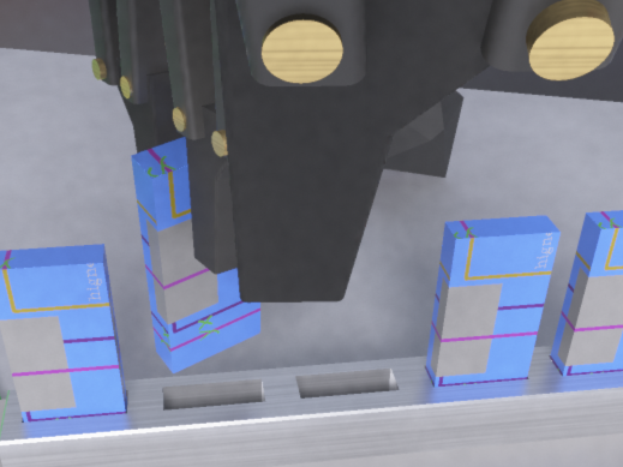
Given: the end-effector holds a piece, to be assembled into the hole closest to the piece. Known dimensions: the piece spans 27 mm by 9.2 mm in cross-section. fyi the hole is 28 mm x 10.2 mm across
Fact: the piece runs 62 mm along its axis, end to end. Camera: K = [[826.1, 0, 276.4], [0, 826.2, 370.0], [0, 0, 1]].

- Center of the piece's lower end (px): (208, 342)
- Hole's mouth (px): (213, 394)
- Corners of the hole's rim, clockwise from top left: (162, 387), (261, 378), (265, 401), (163, 410)
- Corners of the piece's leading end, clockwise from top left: (156, 351), (242, 312), (260, 332), (173, 373)
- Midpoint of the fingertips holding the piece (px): (201, 237)
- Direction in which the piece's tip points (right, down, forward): [-0.03, 0.65, 0.76]
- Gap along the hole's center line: 15.8 mm
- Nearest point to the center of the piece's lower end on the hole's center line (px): (210, 348)
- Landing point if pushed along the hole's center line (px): (211, 387)

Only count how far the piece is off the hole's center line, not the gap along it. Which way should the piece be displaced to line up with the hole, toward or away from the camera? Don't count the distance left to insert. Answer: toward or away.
toward

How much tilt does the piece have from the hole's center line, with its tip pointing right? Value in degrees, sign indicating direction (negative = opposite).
0

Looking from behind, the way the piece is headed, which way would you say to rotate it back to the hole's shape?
Clockwise.

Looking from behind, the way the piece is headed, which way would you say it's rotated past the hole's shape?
Counterclockwise.

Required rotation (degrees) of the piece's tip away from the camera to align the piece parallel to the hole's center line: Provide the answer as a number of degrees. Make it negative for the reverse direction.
-12

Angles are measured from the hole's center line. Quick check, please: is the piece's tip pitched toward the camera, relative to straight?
No
